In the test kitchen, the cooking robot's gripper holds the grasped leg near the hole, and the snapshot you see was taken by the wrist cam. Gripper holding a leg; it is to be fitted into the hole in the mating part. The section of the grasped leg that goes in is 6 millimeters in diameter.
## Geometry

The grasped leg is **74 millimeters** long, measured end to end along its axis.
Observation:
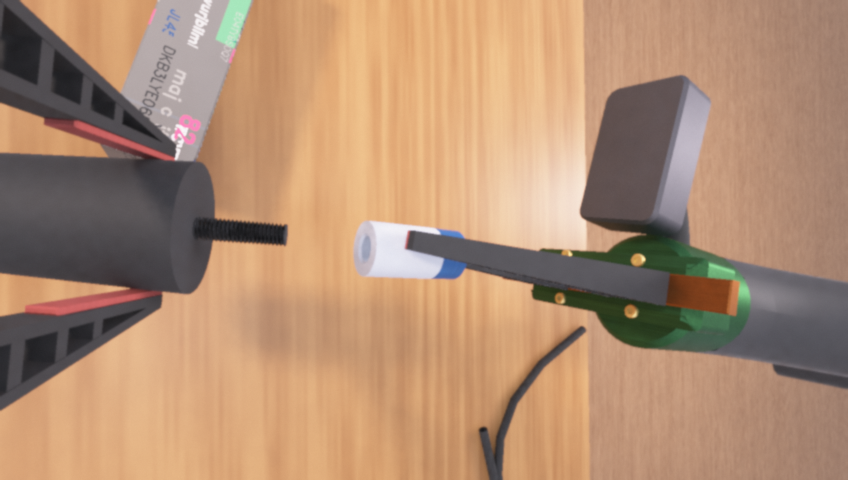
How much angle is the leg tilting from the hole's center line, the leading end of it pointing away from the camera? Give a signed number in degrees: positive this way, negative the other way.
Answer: -20
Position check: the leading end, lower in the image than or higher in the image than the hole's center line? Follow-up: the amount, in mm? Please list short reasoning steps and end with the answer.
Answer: Leading end at (286, 235), hole at (364, 248)
Gap along the axis ≈ 22.1 mm
Pushed straight in, it lands at (365, 241)
Its miss has a component of 6.6 px up in the image
Scale that way ≈ 3.49 px/mm
Offset = 6.6 / 3.49 = 1.9 mm
Answer: higher, 1.9 mm
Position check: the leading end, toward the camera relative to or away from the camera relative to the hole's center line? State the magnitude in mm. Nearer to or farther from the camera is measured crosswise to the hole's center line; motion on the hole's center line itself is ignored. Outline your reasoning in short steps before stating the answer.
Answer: Leading end at (286, 235), hole at (364, 248)
Gap along the axis ≈ 22.1 mm
Pushed straight in, it lands at (365, 241)
Its miss has a component of 0.6 px toward the camera
Scale that way ≈ 1.44 px/mm
Offset = 0.6 / 1.44 = 0.4 mm
Answer: toward, 0.4 mm
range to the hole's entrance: 12.0 cm
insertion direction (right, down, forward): [0.84, 0.08, 0.53]
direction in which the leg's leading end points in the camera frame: [0.97, 0.08, 0.22]
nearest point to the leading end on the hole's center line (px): (285, 242)
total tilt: 20°
